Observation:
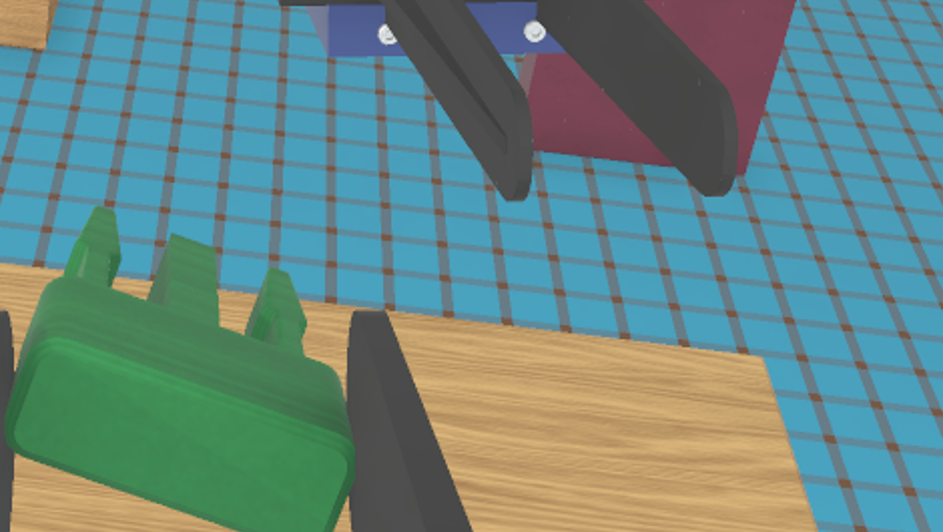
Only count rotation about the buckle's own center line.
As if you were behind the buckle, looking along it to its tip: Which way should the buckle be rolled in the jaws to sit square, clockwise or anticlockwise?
Anticlockwise

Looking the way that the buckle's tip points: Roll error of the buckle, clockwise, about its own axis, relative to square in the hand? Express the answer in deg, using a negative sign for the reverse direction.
20

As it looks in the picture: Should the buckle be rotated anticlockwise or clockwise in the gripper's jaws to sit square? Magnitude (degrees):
Anticlockwise, 20°

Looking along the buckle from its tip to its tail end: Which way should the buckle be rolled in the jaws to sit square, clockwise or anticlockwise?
Clockwise
